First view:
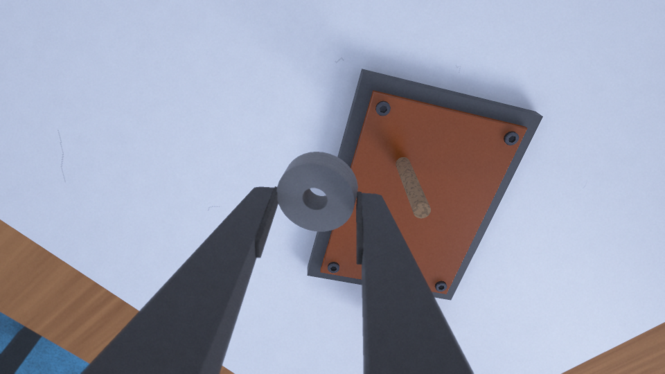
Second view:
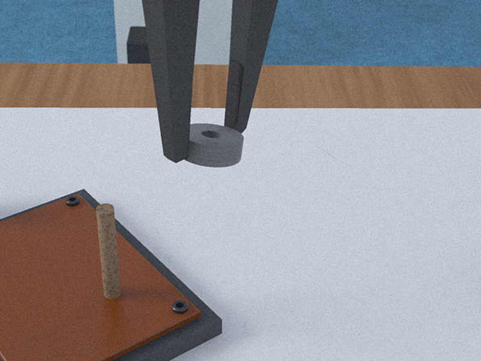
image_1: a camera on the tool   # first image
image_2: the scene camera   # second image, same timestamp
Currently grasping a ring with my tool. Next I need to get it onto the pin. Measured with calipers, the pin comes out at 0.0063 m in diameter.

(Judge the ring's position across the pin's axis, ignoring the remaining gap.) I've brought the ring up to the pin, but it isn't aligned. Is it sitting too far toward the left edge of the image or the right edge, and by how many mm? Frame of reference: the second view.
The right edge, 38 mm

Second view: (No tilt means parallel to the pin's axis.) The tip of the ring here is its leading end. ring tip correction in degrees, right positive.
7.3

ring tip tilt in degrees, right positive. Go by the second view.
-7.3

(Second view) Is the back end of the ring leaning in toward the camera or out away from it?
away

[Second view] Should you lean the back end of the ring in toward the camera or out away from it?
toward

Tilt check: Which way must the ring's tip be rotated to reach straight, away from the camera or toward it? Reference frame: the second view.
The tip must be rotated 10.0° away from the camera.

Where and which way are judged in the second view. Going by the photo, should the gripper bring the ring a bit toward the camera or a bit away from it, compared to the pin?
A bit toward the camera, 13 mm.
